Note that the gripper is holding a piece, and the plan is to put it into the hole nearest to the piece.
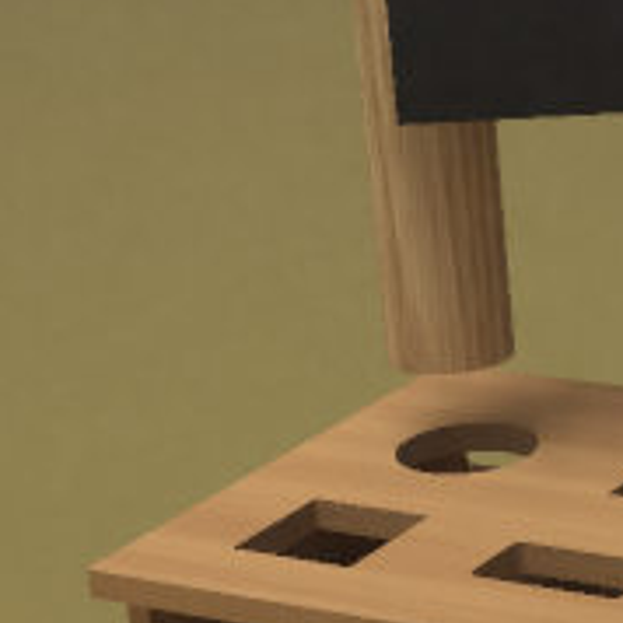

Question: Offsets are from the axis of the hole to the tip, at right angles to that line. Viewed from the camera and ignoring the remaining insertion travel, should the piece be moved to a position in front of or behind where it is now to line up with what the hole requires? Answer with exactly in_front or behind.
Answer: in_front
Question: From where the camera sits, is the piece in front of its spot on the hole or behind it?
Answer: behind
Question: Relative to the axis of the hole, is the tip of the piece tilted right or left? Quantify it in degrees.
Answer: 0 degrees
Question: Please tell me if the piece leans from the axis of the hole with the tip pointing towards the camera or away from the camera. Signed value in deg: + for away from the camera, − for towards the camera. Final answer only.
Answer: -2
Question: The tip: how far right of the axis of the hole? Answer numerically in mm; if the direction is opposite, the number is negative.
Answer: -1
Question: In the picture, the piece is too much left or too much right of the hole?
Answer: Too much left
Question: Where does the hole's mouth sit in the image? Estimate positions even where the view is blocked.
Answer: [467, 448]
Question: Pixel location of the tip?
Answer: [450, 355]
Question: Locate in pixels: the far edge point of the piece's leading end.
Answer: [449, 337]
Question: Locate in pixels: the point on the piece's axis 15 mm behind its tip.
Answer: [440, 237]
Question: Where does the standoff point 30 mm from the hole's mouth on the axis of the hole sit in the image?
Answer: [445, 212]
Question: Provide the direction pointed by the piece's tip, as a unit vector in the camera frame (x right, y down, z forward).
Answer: [0.05, 0.96, 0.29]
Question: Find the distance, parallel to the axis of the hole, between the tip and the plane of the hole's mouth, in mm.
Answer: 11 mm
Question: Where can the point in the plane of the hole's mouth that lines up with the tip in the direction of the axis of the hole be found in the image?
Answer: [458, 436]
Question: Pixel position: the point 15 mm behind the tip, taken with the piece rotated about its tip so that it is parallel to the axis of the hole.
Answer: [440, 238]
